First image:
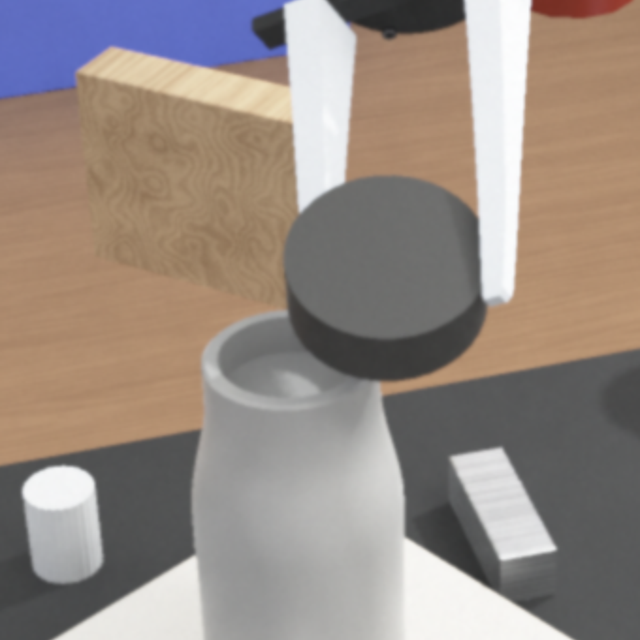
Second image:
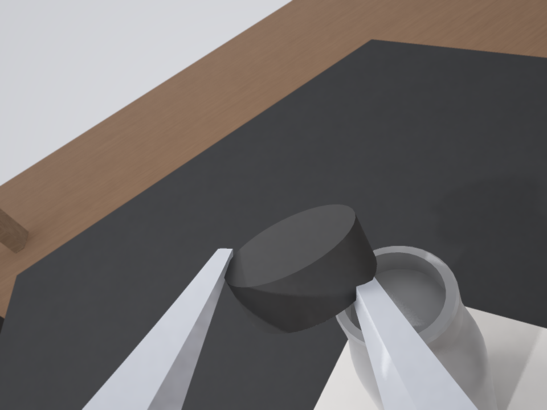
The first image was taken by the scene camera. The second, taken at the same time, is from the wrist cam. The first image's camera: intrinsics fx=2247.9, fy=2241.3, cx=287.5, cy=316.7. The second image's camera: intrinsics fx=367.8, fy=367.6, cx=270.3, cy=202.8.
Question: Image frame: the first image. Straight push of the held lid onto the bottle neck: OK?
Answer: No. Tilt the held lid's rear end 21 degrees away from the viewer, pivoting on its leading end. Shift the held lid 27.7 mm to the left and 4.4 mm away from the viewer. Then push it straight on.
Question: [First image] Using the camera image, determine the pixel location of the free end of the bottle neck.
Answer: [290, 355]
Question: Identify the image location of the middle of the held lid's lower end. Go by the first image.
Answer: [387, 299]
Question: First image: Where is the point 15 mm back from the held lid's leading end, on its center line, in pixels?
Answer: [386, 266]
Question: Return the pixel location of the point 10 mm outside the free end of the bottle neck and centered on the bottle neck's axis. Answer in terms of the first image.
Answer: [288, 326]
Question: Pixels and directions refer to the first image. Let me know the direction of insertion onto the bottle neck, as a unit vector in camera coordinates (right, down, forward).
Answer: [0.04, 0.84, 0.54]
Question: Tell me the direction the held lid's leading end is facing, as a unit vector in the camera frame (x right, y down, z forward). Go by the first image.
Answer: [0.05, 0.59, 0.81]
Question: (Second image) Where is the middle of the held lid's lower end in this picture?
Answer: [310, 283]
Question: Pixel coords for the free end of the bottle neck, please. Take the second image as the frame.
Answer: [391, 291]
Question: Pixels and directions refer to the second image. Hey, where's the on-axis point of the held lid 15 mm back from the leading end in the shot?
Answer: [293, 253]
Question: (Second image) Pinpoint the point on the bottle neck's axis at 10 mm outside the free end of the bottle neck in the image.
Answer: [385, 277]
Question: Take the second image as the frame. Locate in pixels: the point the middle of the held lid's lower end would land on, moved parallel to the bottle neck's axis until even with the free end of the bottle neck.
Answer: [327, 311]
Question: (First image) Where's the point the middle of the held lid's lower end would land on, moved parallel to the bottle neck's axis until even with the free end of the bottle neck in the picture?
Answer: [388, 361]
